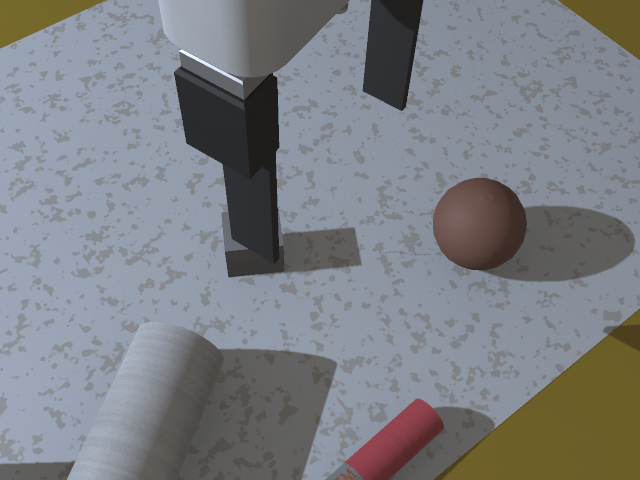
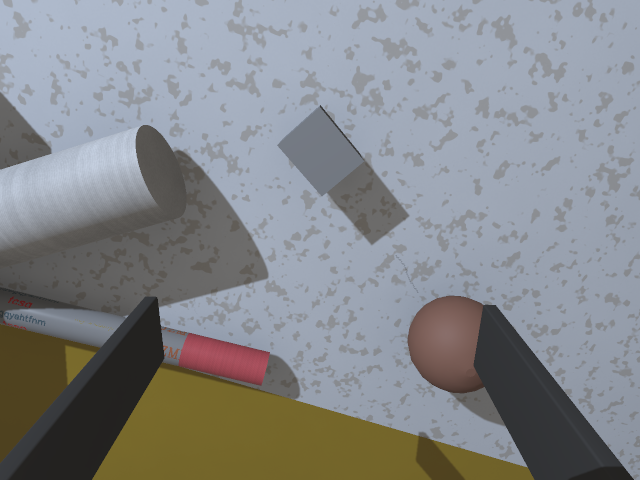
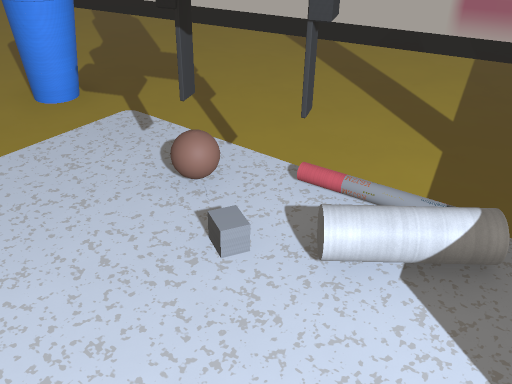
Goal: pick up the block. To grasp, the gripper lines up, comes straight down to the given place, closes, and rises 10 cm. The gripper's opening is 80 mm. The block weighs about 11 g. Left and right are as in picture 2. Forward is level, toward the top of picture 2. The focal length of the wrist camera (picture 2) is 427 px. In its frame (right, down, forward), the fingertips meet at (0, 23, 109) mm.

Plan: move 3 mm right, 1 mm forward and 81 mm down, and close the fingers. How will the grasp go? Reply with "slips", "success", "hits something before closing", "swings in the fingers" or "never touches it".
never touches it
